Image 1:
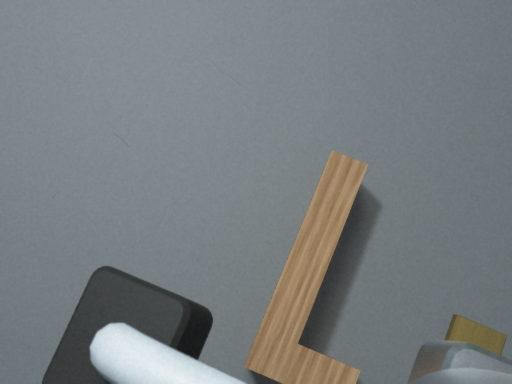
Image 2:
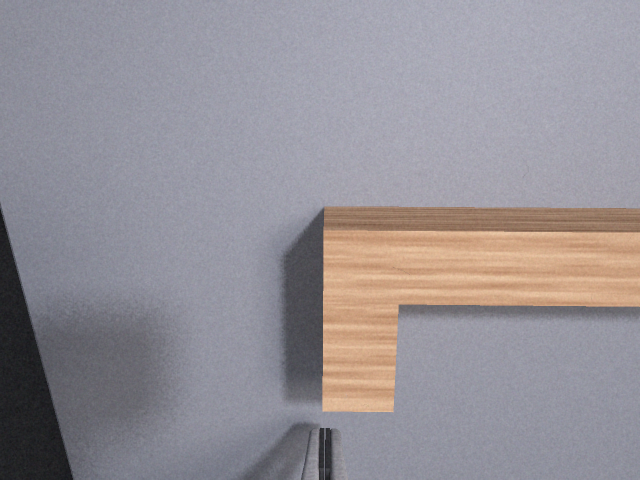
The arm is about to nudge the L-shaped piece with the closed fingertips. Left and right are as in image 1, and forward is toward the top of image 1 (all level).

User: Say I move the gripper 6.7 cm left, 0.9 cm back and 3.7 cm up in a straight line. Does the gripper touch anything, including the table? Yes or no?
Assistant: No
